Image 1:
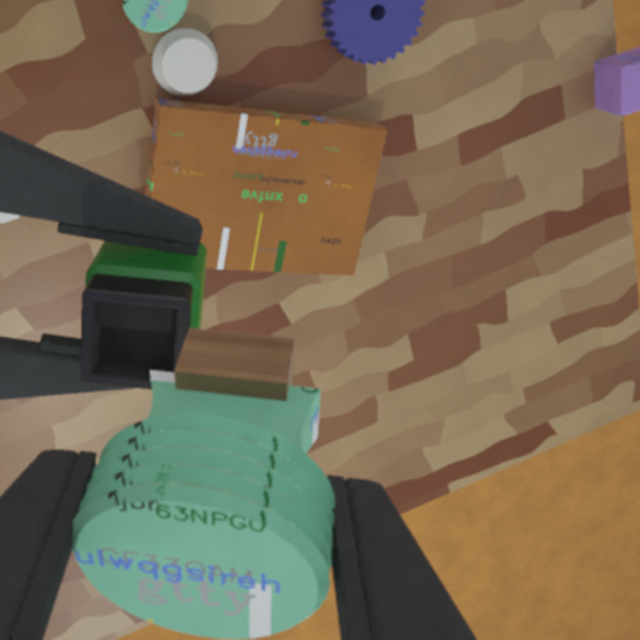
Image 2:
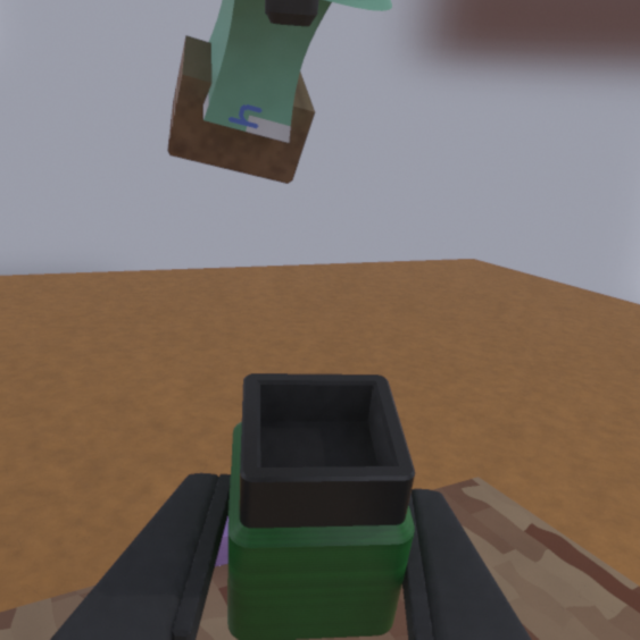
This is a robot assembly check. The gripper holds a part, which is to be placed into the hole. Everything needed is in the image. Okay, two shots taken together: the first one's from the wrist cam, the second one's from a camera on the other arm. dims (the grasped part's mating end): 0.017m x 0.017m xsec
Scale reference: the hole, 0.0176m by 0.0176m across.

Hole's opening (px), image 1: [133, 342]
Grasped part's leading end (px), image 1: [242, 370]
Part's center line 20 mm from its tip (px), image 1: [220, 464]
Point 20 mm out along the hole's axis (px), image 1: [116, 392]
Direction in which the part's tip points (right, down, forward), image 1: [0.18, -0.54, 0.82]
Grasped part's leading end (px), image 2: [228, 145]
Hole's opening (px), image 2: [322, 419]
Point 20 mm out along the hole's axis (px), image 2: [335, 297]
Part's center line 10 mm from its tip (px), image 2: [246, 78]
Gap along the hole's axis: 32.1 mm
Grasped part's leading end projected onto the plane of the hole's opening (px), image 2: [228, 332]
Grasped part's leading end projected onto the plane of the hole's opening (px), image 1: [245, 292]
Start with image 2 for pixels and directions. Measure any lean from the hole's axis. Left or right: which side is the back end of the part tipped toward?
Right
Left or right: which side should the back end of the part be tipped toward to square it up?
Left
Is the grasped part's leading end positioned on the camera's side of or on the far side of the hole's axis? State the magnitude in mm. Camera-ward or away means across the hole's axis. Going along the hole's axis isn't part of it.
22.0 mm to the far side
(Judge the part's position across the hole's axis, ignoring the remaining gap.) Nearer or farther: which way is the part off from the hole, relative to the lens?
Farther
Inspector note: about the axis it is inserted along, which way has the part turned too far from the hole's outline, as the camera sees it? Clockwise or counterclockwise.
counterclockwise
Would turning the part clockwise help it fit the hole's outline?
Yes.
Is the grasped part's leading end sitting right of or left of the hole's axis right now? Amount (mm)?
15.2 mm left
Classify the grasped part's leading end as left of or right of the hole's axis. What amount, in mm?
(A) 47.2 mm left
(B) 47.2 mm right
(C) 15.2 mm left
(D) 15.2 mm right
C
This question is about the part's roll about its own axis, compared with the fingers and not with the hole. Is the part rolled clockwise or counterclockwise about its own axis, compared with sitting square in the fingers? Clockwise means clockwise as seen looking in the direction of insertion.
Counterclockwise
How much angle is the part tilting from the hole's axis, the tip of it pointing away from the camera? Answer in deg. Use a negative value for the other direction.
+6.3
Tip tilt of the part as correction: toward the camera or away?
As correction, the tip should be tilted 6.3° toward the camera.
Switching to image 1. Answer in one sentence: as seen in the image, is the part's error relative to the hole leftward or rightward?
Its error is rightward.
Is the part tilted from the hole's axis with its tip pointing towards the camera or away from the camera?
Towards
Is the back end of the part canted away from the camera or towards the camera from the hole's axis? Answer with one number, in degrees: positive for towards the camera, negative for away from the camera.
-14.2
